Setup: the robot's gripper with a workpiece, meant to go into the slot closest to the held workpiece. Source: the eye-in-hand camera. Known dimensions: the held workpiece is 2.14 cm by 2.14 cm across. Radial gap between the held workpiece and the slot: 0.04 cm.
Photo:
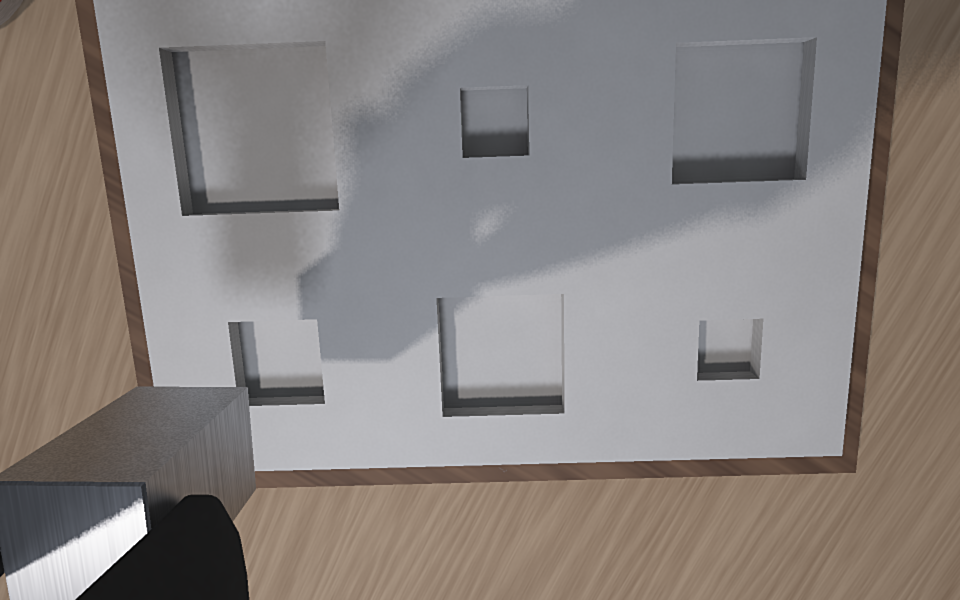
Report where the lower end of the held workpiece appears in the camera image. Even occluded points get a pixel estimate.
[198, 437]
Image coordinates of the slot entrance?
[277, 363]
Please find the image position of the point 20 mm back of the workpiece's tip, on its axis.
[142, 490]
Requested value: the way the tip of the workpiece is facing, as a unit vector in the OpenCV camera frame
[0.01, -0.22, 0.98]
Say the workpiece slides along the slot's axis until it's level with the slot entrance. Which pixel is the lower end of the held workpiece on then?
[263, 376]
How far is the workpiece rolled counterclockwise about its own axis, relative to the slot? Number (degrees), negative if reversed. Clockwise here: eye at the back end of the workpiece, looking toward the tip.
-2
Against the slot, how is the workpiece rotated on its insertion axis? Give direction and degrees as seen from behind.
Clockwise 2°
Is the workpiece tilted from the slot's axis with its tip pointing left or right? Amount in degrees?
0°
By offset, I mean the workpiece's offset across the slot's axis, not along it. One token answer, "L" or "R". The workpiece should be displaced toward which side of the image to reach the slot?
R
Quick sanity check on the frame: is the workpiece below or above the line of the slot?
Below
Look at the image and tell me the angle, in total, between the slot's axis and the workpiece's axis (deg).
0
